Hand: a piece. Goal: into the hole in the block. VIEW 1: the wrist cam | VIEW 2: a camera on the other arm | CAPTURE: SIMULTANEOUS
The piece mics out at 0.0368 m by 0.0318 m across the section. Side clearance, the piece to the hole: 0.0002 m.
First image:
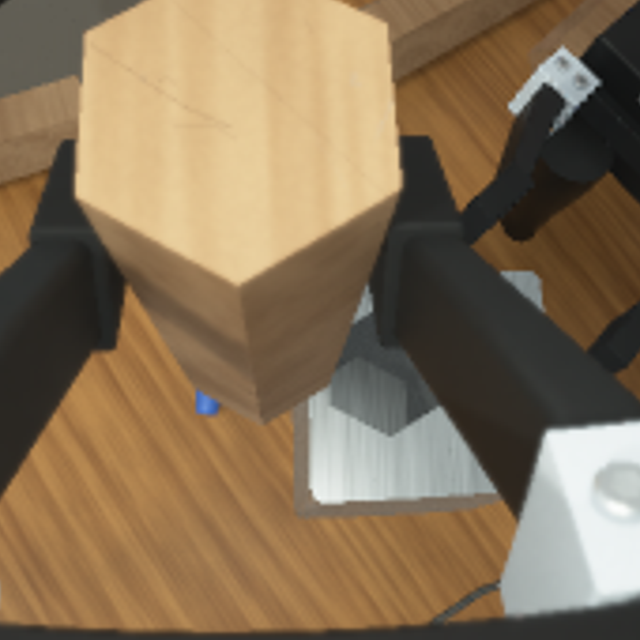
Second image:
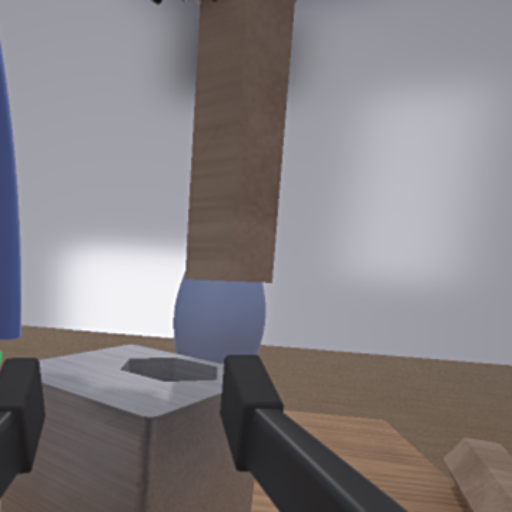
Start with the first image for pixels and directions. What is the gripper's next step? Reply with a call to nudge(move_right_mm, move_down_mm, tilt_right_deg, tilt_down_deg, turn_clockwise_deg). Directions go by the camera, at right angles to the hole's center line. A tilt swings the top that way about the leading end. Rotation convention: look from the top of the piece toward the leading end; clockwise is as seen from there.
nudge(34.7, -0.4, 2, -3, 0)
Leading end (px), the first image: [260, 350]
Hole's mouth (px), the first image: [387, 369]
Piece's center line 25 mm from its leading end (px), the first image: [258, 329]
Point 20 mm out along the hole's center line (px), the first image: [398, 353]
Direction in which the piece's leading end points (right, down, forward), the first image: [0.05, 0.42, 0.91]
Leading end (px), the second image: [227, 281]
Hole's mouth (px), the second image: [170, 368]
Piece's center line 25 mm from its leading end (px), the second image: [231, 214]
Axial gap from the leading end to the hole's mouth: 29.5 mm
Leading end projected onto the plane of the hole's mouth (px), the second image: [220, 355]
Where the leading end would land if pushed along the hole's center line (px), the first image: [259, 374]
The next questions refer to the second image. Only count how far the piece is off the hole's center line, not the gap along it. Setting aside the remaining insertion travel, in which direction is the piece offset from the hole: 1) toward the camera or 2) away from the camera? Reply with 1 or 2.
2
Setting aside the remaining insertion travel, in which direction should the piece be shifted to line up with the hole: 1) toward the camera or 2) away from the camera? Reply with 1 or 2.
1
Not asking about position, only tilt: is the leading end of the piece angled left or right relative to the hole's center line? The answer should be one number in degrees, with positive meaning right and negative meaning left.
1
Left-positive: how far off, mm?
-17.8 mm
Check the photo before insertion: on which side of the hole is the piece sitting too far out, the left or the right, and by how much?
The right, 17.8 mm
